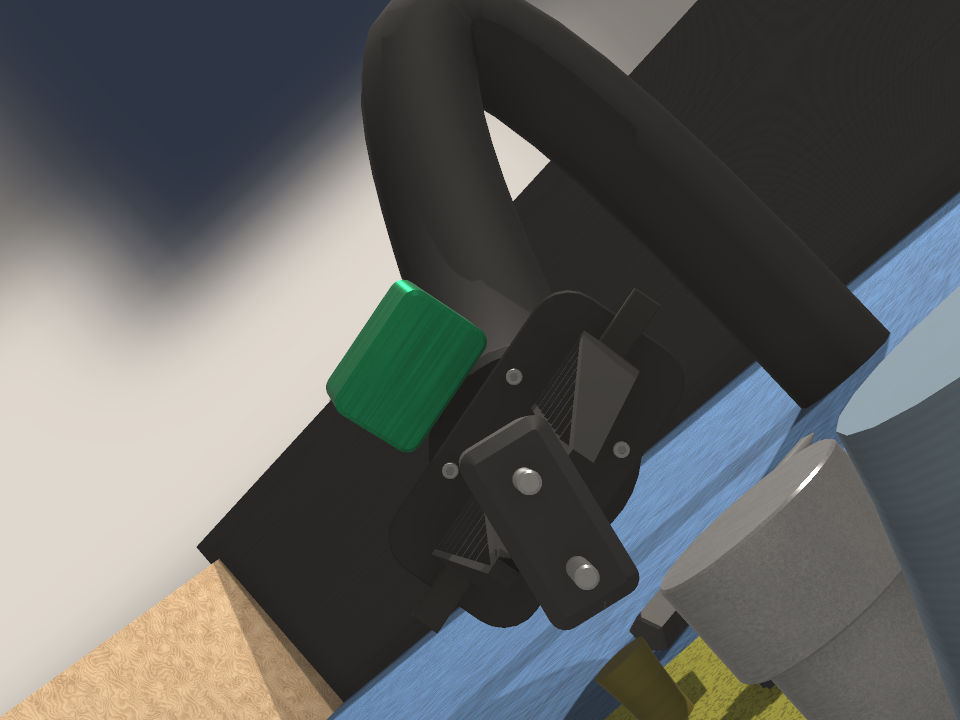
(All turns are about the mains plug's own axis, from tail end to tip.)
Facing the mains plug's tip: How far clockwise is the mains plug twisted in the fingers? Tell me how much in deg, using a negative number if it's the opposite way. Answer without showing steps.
24.6
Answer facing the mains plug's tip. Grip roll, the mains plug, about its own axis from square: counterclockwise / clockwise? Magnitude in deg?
24.6° clockwise
